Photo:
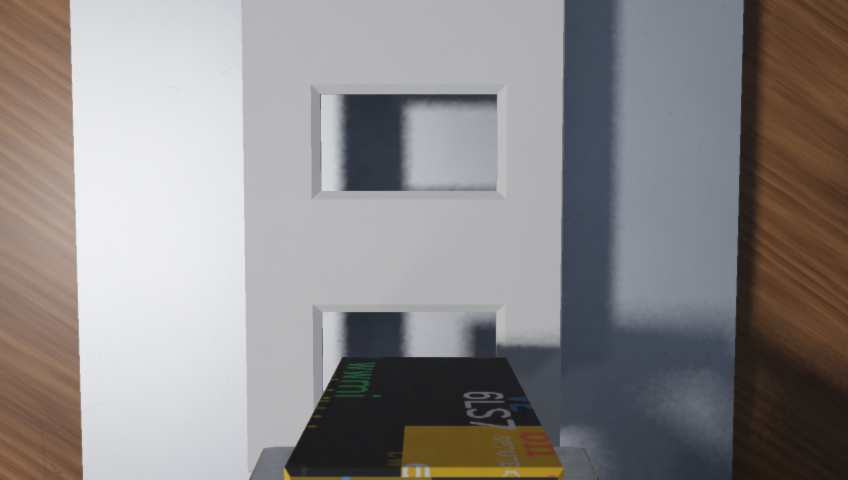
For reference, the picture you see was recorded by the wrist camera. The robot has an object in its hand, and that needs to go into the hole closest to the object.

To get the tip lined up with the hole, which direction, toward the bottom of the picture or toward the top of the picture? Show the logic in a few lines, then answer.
Tip at (424, 393), hole at (409, 360)
Gap along the axis ≈ 14.5 mm
Pushed straight in, it lands at (424, 377)
Its miss has a component of 17.1 px toward the bottom of the picture
Scale that way ≈ 4.16 px/mm
Offset = 17.1 / 4.16 = 4.1 mm
=> Up
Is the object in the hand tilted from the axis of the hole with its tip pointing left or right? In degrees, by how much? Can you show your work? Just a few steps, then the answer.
Tip at (424, 393)
30 mm back along its center line: (424, 439)
If it were straight, that would be at (424, 439)
The difference has a component of 0.1 px left
At about 5.68 px/mm, that's 0.1 / 5.68 = 0.0 mm
Its back end leans asin(0.0 / 30) = 0° that way
=> 0°
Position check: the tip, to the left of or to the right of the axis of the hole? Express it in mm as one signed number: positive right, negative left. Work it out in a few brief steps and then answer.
Tip at (424, 393), hole at (409, 360)
Gap along the axis ≈ 14.5 mm
Pushed straight in, it lands at (424, 377)
Its miss has a component of 14.9 px right
Scale that way ≈ 4.21 px/mm
Offset = 14.9 / 4.21 = 3.5 mm
=> 3.5
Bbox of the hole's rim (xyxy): [321, 312, 497, 407]
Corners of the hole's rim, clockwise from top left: (321, 312), (497, 312), (496, 407), (321, 407)
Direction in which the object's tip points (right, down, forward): [0.00, -0.05, 1.00]
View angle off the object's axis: 15°
